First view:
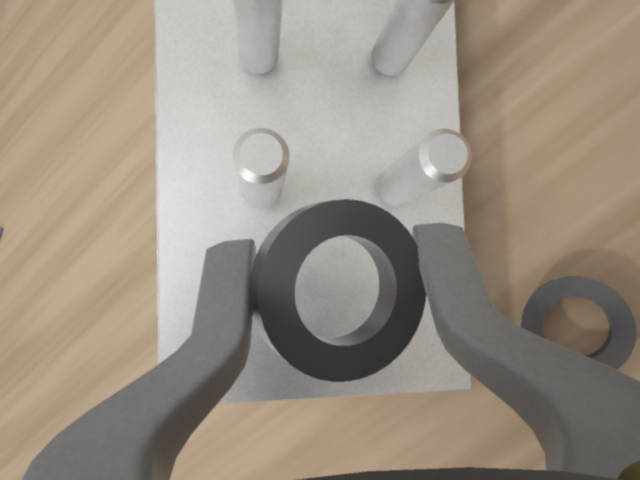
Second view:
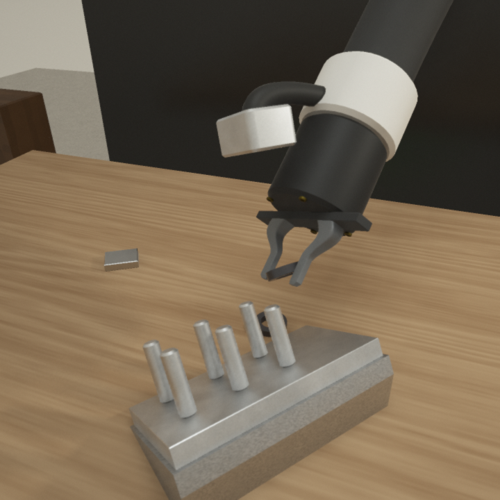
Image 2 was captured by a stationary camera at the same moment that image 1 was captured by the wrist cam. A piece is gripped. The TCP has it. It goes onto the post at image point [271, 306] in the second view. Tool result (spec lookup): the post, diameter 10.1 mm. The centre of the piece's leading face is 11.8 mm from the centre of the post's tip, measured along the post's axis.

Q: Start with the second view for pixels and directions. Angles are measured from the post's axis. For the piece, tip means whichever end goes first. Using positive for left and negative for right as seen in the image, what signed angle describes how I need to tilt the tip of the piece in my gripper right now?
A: 2.5°
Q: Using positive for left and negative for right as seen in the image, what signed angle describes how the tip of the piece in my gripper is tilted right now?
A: -2.5°
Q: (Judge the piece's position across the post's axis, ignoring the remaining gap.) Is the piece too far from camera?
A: Yes
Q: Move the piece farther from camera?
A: No
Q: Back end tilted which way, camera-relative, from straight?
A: Away from the camera.
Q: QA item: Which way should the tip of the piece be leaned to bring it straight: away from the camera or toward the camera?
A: The tip should be leaned 13.9° away from the camera.
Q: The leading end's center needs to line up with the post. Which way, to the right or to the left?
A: left
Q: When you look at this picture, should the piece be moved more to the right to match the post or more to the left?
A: left
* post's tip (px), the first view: (261, 154)
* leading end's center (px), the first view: (332, 286)
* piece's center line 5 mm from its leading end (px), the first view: (345, 290)
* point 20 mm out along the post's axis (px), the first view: (261, 120)
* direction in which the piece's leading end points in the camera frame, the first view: [-0.34, -0.02, 0.94]
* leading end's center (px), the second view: (287, 275)
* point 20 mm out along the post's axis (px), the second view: (262, 274)
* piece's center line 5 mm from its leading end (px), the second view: (284, 267)
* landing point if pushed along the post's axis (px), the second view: (292, 292)
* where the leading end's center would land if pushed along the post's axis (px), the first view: (323, 284)
